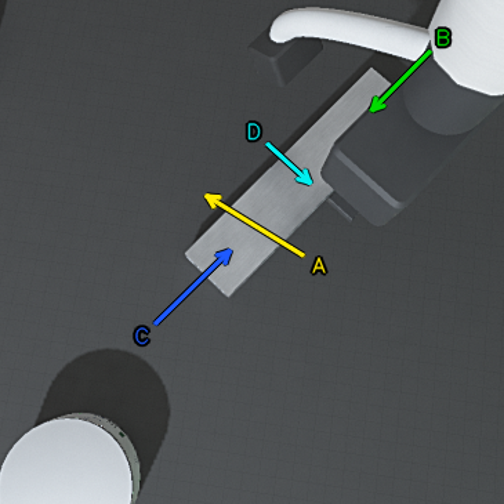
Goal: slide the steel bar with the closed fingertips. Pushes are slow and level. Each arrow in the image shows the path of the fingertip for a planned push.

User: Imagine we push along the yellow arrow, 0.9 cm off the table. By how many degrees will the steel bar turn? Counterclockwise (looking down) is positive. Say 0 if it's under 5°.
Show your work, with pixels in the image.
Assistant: The push goes from [302, 255] to [207, 196].
In the image, it goes mostly left.
The center of mass is at [301, 180].
The push's line passes below the center of mass.
Pushing left, below the center of mass, turns it clockwise.
Answer: -36
